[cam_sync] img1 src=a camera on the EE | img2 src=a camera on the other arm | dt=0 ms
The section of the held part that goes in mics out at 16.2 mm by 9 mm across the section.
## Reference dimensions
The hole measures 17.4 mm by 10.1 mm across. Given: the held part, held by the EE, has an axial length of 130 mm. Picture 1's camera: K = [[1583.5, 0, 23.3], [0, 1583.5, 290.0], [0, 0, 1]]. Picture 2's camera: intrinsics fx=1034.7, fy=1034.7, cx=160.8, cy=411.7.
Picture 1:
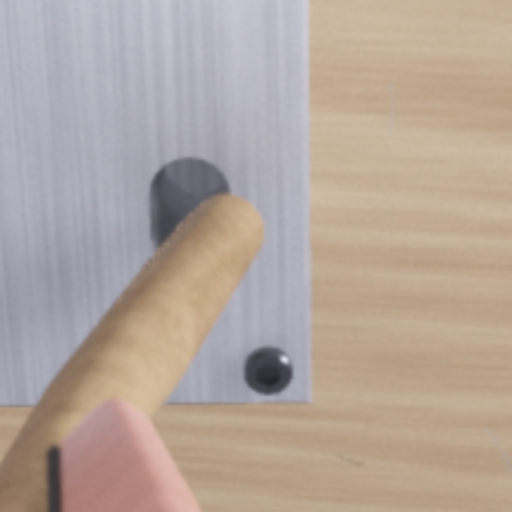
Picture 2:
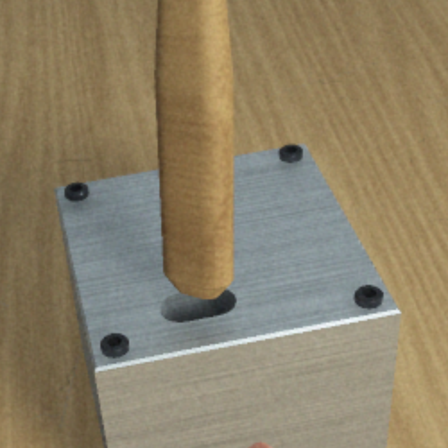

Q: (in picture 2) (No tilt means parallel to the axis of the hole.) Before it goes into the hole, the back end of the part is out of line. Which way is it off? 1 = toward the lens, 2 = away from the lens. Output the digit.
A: 2

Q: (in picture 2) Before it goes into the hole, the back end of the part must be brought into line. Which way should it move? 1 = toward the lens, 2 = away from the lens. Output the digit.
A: 1

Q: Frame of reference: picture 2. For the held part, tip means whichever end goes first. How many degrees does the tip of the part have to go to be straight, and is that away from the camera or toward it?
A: 12°, away from the camera

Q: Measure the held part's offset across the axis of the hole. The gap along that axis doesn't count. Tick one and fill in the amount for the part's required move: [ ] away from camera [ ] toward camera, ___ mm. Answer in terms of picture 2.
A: Away from camera, 2.9 mm

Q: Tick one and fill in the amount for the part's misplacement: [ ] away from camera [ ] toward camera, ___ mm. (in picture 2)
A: Toward camera, 2.9 mm

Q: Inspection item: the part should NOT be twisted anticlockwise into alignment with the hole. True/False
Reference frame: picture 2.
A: False

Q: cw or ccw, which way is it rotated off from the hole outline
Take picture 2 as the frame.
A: cw

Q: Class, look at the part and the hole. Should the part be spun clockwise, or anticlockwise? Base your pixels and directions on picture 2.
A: anticlockwise

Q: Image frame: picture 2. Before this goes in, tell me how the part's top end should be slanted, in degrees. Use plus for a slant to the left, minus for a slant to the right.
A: +2°
